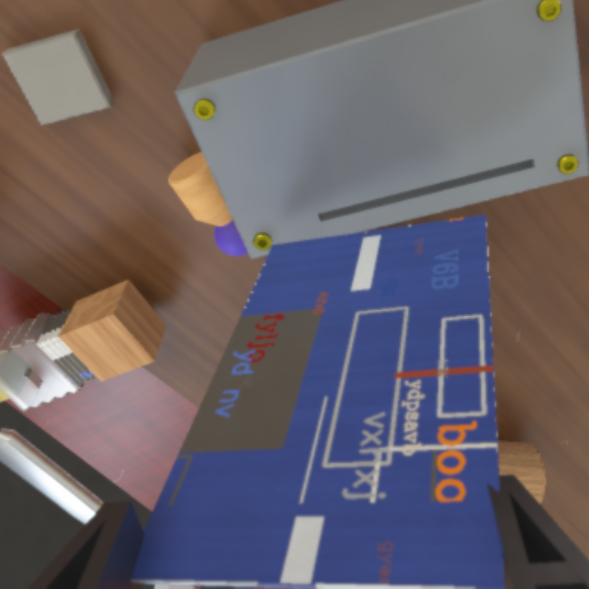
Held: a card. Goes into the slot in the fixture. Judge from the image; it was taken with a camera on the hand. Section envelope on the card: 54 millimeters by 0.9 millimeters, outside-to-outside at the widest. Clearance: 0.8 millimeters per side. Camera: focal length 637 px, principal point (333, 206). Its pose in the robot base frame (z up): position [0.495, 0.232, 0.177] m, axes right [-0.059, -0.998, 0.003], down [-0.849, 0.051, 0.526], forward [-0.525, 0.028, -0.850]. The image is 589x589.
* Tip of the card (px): (374, 231)
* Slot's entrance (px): (424, 191)
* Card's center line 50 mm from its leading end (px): (340, 383)
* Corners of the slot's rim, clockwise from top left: (317, 214), (533, 158), (535, 167), (320, 221)
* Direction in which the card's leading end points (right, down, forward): [0.17, -0.51, 0.84]
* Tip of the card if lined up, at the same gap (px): (428, 210)
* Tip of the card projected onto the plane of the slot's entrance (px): (372, 211)
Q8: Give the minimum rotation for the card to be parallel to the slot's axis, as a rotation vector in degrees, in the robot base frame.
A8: [10, -1, 0]
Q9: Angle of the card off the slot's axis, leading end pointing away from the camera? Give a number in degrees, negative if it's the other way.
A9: 2.3
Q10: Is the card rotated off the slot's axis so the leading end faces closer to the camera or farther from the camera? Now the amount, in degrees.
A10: Farther, 2.3 degrees
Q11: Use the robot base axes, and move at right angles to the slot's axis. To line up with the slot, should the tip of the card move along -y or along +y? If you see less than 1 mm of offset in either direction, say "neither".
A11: -y
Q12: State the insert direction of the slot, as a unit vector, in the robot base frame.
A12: [0.00, 0.00, -1.00]
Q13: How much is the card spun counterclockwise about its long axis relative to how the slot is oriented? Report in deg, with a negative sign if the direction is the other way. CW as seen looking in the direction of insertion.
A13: -0.8
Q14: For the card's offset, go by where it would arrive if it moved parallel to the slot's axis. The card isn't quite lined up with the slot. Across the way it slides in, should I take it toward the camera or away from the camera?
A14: toward
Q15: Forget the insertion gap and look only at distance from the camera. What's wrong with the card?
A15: Too far from the camera.
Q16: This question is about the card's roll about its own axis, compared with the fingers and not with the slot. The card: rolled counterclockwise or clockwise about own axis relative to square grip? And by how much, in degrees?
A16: Counterclockwise, 9.0 degrees
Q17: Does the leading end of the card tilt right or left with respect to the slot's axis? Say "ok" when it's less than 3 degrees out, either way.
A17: Right
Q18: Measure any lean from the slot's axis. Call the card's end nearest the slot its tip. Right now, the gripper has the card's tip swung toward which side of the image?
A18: Right
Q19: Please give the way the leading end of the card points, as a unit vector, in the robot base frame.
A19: [-0.02, -0.18, -0.98]
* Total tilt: 10.2 degrees
